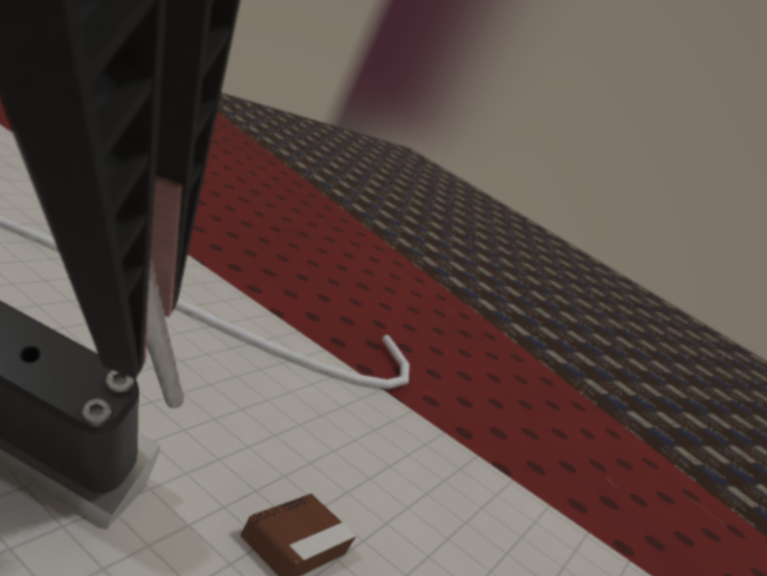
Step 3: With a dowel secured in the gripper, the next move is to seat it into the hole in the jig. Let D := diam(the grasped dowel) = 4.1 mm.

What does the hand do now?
Tilt the dowel's rear end 9° to the right and 12° further from the camera, pivoting on its tip. Move the dowel 31.1 mm to the left and 21.0 mm further from the camera. Then push it straight in.

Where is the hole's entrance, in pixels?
[29, 354]

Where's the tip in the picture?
[174, 399]

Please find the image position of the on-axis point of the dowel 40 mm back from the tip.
[155, 333]

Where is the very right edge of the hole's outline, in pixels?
[39, 353]

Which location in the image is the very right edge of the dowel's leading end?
[182, 399]

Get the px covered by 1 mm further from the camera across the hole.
3.6

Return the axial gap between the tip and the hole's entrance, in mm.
11.5 mm

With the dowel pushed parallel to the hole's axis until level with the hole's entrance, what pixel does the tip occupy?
[172, 424]

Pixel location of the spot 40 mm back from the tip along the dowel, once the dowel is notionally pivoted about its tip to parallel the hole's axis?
[187, 284]
